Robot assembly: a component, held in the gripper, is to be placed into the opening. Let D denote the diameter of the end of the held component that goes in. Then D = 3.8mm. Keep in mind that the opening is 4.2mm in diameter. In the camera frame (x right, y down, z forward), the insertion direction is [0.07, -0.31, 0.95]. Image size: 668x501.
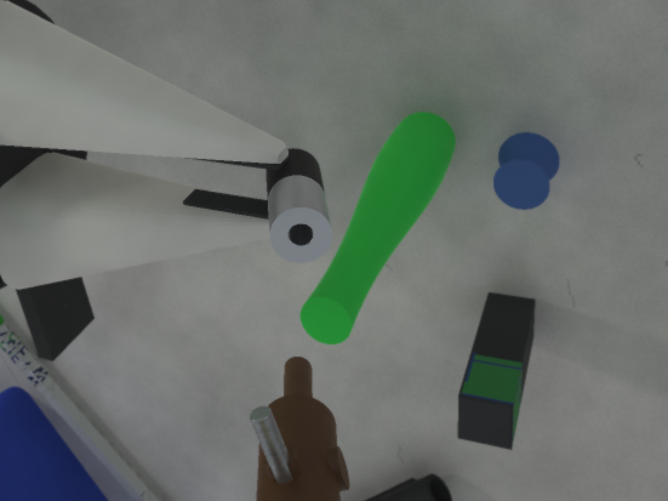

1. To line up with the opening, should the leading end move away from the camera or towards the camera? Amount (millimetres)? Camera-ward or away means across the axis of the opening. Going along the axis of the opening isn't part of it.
0 mm

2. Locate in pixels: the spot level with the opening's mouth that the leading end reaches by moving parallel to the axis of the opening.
(285, 234)

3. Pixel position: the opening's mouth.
(300, 235)

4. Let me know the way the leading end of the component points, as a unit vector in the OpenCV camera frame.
[0.13, -0.32, 0.94]

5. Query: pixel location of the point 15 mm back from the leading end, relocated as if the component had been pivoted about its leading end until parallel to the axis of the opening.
(304, 439)

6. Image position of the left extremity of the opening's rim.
(289, 236)

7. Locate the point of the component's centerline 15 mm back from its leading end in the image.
(298, 439)

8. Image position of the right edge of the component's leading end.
(311, 367)

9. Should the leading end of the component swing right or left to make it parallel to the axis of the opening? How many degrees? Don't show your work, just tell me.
3 degrees left

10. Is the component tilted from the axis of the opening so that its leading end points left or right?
right

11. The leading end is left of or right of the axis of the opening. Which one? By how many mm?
3 mm left

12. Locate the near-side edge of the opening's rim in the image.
(299, 224)

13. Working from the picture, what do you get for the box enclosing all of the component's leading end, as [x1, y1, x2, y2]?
[284, 355, 311, 379]

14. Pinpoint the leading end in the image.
(297, 367)

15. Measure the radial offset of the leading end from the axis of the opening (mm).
3
